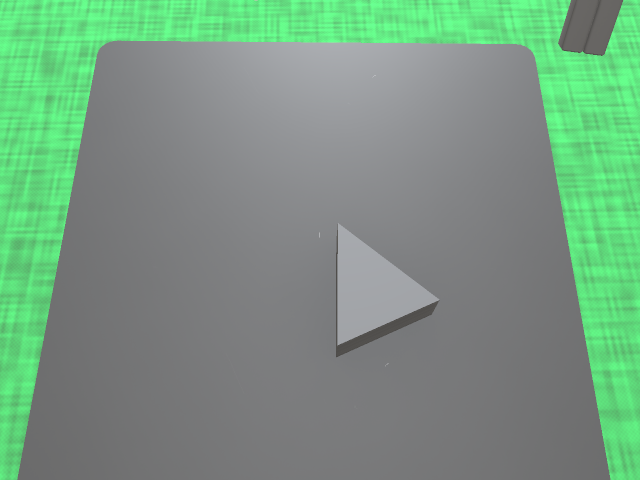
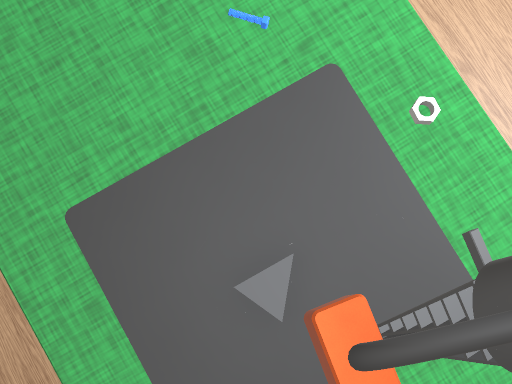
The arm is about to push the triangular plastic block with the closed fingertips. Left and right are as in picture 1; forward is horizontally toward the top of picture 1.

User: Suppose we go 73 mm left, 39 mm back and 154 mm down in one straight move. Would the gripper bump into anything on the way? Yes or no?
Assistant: Yes
